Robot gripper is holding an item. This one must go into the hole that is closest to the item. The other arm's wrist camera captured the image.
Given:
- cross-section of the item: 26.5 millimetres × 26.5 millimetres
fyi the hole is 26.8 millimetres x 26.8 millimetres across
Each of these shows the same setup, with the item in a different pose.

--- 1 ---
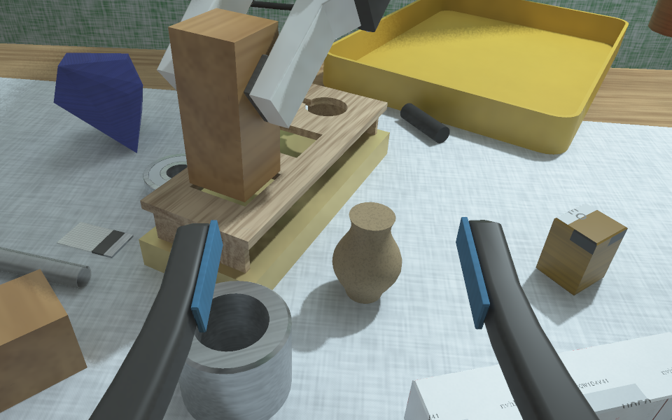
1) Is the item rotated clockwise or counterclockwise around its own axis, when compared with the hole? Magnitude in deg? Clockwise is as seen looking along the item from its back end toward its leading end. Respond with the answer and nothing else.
0.0°
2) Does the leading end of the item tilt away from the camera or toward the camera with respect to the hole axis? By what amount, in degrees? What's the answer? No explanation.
0.0°
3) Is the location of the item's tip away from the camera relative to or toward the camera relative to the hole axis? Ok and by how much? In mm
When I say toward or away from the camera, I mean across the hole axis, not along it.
0 mm
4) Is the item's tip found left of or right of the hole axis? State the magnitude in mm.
0 mm
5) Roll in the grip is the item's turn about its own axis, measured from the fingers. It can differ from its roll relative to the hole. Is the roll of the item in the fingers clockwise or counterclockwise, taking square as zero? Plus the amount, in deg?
0.0°
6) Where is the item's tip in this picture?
(236, 176)
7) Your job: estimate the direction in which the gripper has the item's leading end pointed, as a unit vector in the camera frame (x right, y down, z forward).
[-0.05, 0.80, 0.60]

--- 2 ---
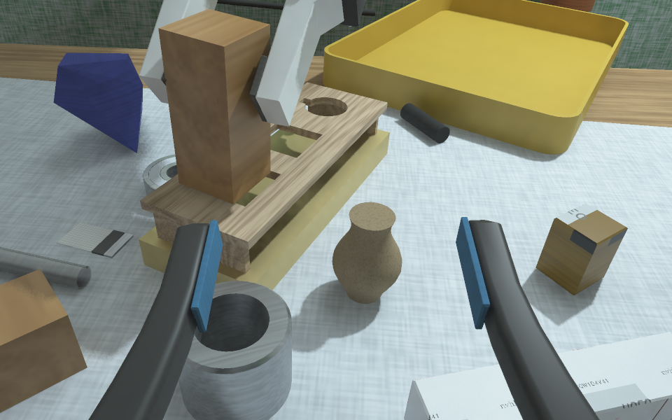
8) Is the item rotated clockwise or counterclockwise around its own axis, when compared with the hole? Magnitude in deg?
clockwise, 0.7°
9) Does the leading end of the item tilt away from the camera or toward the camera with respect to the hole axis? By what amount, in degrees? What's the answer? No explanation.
away, 1.3°
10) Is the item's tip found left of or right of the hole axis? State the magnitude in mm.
left, 4 mm
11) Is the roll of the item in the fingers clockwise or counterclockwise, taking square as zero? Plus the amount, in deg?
clockwise, 12.9°
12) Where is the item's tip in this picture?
(225, 177)
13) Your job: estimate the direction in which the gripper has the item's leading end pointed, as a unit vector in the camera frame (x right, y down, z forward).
[-0.07, 0.79, 0.61]

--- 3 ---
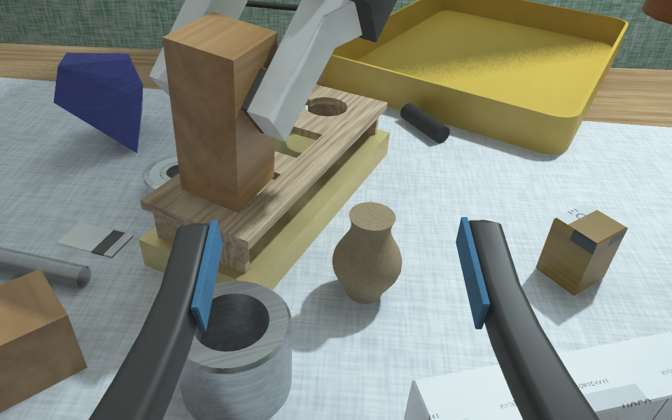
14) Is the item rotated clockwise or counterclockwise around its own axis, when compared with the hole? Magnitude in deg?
counterclockwise, 1.1°
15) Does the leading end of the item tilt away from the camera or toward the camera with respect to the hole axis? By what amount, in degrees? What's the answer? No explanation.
away, 5.3°
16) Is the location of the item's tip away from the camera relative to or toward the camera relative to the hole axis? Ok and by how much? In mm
toward, 4 mm
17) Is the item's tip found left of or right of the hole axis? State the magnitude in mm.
left, 3 mm
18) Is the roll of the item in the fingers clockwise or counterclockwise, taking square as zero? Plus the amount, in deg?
0.0°
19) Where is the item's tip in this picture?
(228, 182)
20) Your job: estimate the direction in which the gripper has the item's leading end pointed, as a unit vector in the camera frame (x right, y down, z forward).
[-0.10, 0.74, 0.66]

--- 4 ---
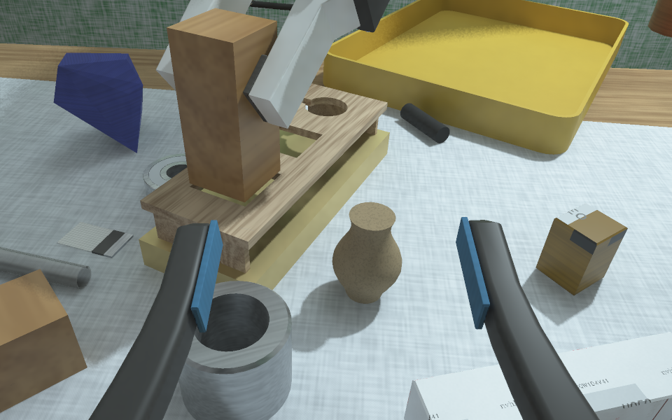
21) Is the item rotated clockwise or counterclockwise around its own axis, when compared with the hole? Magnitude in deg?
0.0°
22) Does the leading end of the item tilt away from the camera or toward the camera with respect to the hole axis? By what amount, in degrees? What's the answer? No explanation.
away, 0.2°
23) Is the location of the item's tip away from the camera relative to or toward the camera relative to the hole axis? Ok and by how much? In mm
0 mm
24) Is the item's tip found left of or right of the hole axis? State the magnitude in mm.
0 mm
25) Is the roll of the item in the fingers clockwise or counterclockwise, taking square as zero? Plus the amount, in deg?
0.0°
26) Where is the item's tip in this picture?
(236, 176)
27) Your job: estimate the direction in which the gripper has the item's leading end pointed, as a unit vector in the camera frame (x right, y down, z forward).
[-0.04, 0.80, 0.60]
